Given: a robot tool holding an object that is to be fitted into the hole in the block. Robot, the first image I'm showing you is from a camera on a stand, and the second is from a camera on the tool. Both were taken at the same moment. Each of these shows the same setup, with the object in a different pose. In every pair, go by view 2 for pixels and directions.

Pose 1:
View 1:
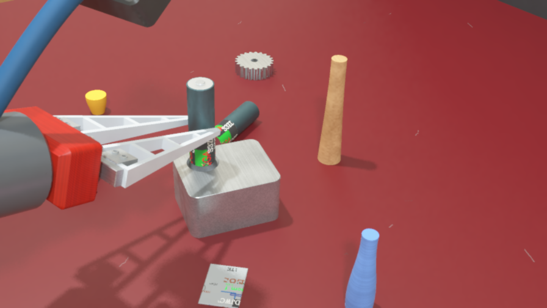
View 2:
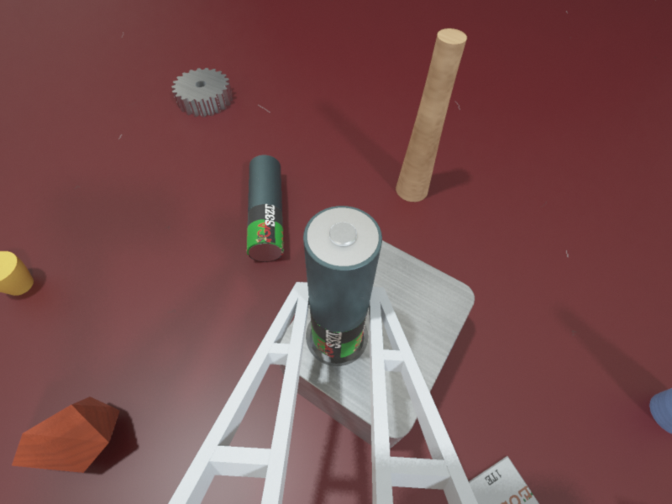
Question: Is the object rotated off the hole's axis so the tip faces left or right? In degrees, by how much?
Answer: 0°
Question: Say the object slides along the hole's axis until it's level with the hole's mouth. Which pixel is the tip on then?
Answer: [337, 335]

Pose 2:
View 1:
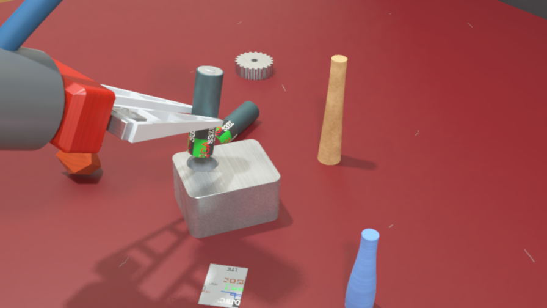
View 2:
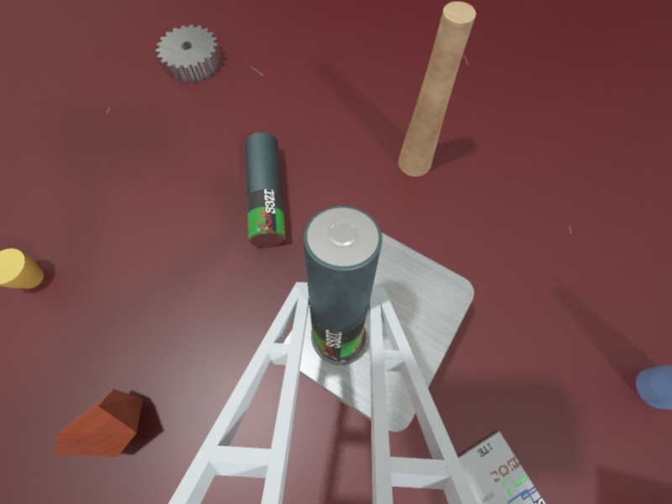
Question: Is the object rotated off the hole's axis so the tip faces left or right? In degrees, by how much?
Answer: 2° left
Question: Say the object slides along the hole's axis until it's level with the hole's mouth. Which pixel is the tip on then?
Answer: [337, 337]
